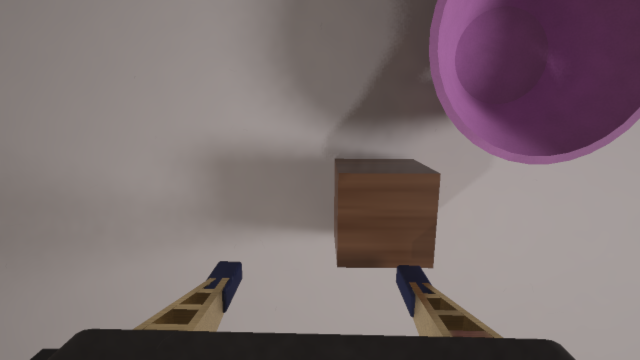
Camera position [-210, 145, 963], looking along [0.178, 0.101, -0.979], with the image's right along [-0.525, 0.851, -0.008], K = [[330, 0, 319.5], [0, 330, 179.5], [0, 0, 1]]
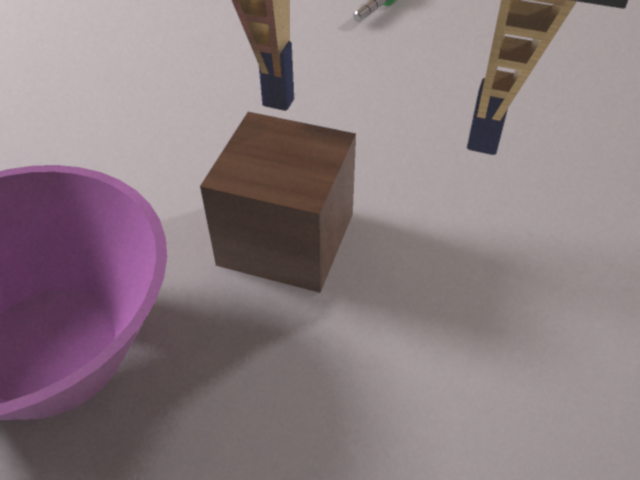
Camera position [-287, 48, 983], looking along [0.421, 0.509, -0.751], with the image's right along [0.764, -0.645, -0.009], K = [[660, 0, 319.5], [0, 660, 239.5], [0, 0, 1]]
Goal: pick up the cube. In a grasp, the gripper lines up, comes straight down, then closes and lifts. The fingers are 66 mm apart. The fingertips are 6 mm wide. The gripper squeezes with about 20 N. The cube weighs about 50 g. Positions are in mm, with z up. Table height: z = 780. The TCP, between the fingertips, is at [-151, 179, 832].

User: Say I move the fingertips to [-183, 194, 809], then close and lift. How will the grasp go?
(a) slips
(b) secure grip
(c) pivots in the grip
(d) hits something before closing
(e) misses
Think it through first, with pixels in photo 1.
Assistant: Open fingertips: [312, 212] and [448, 215]
Their height above the table: 29 mm
Way in: clear.
The fingers overlap it by 15 mm from their tips.
Width at the pads: 43 mm
Once gripped, the pads press on it head-on.
Weight: about 50 g
Center of mass: [378, 207], 1 mm horizontally from the middle of where it's gripped
The pads can hold that.
Answer: b
